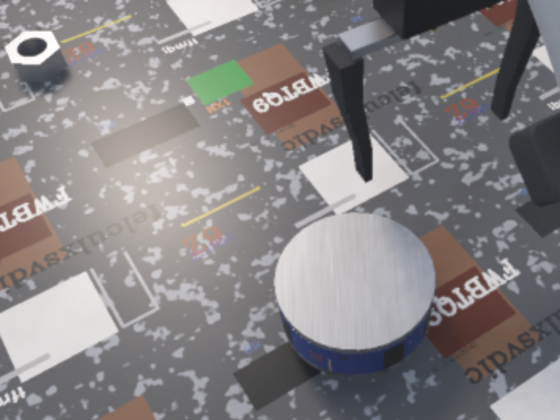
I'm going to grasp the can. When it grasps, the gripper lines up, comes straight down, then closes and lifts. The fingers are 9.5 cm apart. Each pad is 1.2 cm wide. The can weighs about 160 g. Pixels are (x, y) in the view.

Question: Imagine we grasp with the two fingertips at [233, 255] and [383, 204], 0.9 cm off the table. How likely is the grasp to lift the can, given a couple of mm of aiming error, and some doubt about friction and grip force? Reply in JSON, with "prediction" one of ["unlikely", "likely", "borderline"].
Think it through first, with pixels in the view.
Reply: Way in: clear.
Between the pads: nothing. They close 0.7 cm to the side of it.
Answer: {"prediction": "unlikely"}
